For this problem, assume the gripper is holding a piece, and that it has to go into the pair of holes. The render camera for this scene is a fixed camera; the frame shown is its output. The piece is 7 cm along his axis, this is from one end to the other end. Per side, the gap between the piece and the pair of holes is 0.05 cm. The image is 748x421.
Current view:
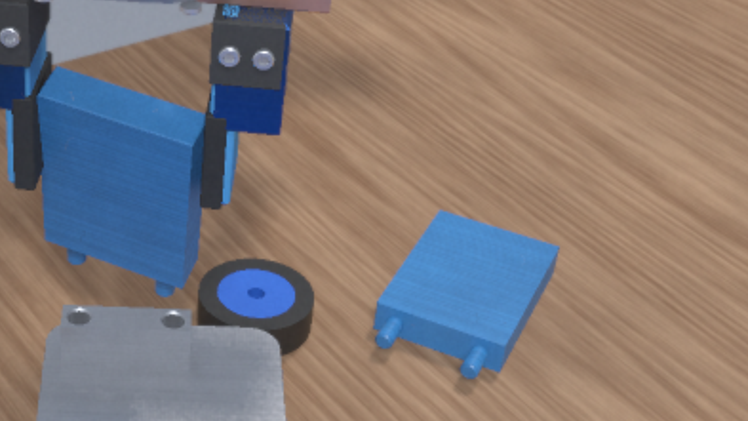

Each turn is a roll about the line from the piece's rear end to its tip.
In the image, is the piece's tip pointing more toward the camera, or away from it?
away

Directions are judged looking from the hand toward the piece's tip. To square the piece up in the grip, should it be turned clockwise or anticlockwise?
anticlockwise

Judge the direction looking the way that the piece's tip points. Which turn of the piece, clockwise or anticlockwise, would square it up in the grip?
anticlockwise

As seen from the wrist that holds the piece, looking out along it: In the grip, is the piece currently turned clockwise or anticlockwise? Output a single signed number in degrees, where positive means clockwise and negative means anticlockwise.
15

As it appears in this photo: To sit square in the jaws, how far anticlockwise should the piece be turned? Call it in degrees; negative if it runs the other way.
15
